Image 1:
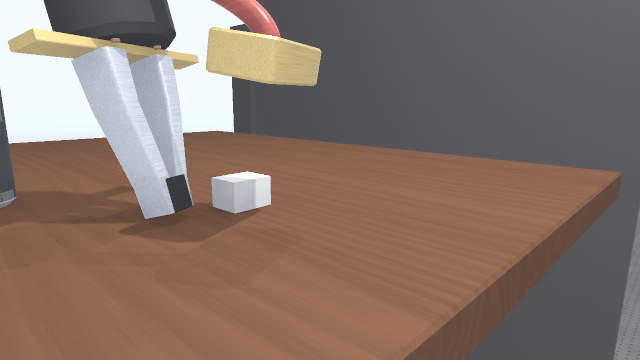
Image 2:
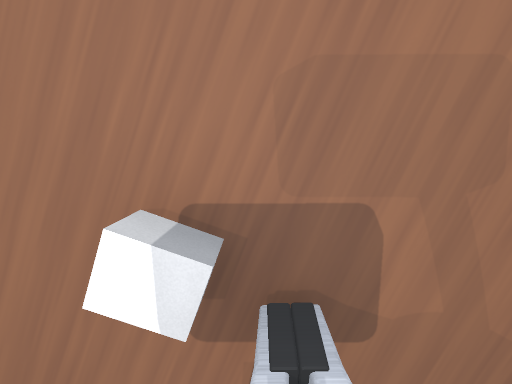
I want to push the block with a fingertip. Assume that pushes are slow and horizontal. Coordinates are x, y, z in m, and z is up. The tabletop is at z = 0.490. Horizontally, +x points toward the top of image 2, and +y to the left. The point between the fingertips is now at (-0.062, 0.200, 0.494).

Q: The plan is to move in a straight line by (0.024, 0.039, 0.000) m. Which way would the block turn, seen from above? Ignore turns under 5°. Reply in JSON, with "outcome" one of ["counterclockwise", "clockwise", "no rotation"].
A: {"outcome": "no rotation"}
